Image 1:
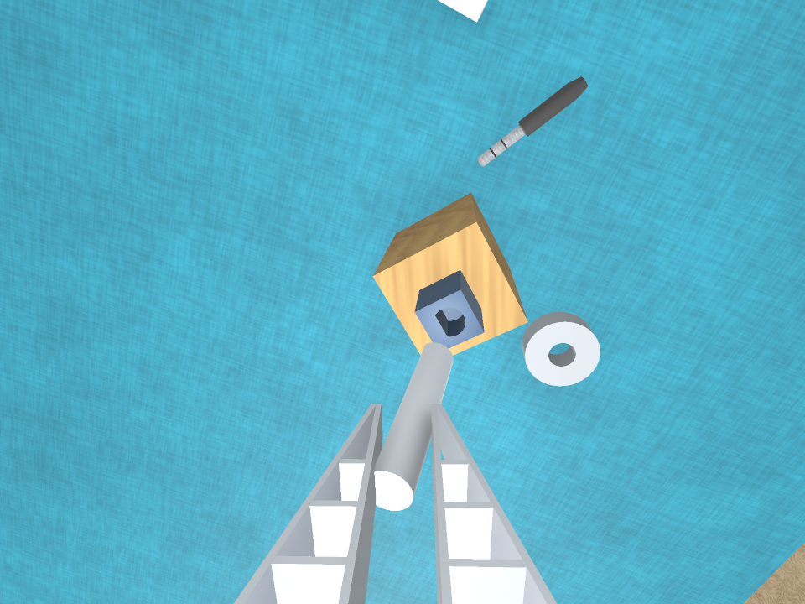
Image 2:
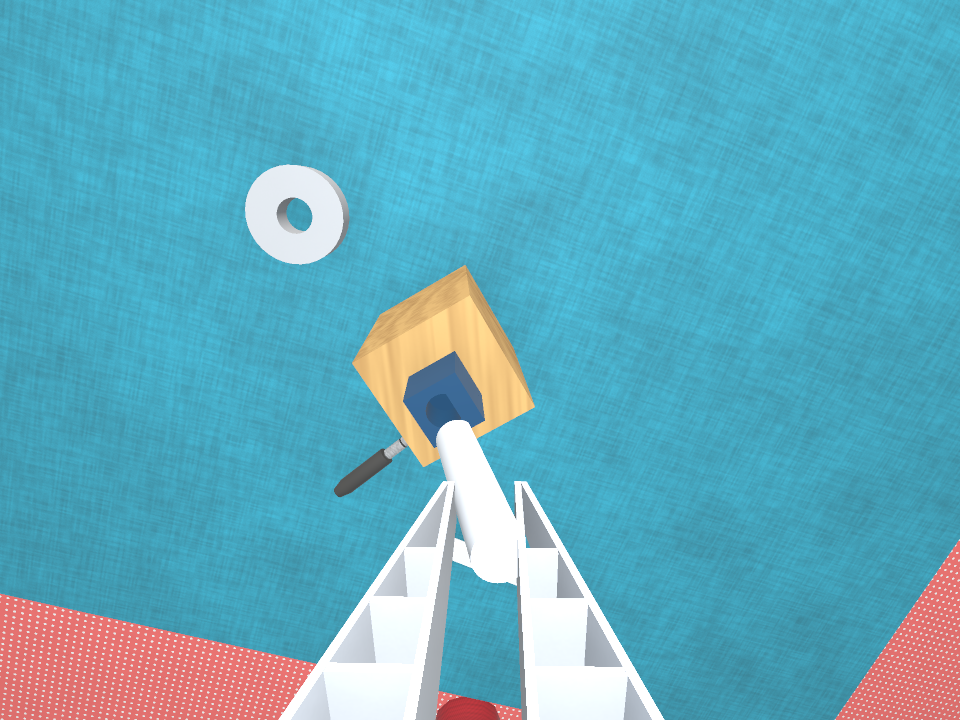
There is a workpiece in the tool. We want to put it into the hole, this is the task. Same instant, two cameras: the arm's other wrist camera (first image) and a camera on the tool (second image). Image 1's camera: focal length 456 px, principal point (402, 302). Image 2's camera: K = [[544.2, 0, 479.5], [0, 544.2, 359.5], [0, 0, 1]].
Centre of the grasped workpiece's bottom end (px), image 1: (435, 358)
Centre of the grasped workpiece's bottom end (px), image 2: (457, 439)
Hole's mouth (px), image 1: (449, 322)
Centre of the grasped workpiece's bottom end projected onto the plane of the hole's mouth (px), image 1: (438, 326)
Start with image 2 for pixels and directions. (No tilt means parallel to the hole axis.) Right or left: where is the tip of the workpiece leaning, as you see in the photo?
left
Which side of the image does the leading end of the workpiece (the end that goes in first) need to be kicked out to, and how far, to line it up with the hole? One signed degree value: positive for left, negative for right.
-8.1°
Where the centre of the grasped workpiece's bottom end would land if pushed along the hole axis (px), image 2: (456, 405)
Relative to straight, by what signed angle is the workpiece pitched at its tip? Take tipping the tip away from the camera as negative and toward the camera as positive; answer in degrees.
-4.2°
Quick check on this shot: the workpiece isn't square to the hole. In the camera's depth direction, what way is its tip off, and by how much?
Away from the camera, 4.2°
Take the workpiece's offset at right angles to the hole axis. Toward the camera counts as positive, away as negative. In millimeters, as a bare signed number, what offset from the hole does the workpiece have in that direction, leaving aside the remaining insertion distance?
2.2
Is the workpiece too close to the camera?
Yes.
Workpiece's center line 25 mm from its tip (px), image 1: (420, 399)
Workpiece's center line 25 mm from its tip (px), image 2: (470, 474)
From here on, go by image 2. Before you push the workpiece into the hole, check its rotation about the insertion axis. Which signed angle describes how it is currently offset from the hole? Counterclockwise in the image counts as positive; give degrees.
-28.6°
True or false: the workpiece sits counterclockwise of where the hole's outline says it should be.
False.
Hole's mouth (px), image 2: (444, 411)
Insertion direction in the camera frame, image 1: [0.11, -0.37, 0.92]
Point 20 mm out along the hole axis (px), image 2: (443, 435)
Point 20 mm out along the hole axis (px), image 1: (448, 344)
